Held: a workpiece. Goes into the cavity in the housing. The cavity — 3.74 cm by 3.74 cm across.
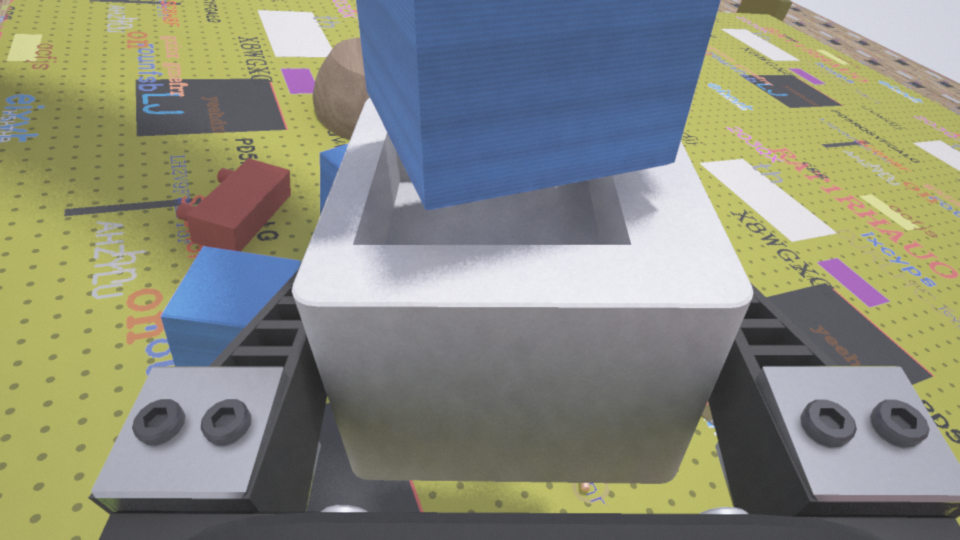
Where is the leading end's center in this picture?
(506, 127)
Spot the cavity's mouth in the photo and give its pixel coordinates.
(492, 170)
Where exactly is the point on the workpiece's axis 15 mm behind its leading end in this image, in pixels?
(512, 23)
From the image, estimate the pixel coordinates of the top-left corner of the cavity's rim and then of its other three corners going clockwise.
(391, 116), (595, 115), (631, 245), (352, 244)
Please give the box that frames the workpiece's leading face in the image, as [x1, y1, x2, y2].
[372, 72, 666, 210]
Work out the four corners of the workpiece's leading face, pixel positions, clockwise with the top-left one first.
(372, 96), (558, 72), (666, 165), (429, 210)
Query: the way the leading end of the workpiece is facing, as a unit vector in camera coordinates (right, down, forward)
[-0.02, 0.75, 0.66]
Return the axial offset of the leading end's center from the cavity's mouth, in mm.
7.6 mm
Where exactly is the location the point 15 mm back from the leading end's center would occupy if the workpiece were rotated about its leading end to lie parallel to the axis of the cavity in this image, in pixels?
(507, 23)
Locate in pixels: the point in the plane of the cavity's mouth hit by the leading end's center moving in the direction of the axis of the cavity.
(505, 171)
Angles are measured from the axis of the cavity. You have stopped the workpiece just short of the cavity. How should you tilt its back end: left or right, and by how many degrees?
Left, 2.2°
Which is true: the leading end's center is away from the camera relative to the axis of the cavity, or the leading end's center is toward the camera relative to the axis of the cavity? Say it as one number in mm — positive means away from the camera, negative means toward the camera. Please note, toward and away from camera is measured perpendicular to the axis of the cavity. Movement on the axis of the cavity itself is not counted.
-0.4
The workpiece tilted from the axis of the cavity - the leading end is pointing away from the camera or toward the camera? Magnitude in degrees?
Toward, 0.6°
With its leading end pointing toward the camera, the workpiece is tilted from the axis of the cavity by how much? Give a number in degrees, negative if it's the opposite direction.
0.6
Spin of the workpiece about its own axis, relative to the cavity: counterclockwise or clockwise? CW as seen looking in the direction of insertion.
Counterclockwise
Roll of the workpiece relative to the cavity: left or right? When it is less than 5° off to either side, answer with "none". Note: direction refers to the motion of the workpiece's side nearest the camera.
Right
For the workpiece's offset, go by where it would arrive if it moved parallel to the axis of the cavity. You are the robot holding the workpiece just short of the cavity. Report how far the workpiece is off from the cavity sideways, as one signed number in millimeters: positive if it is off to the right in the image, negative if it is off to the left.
+2.2 mm
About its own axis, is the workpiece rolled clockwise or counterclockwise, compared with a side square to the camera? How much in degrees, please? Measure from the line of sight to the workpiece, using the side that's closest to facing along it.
Counterclockwise, 23.5°
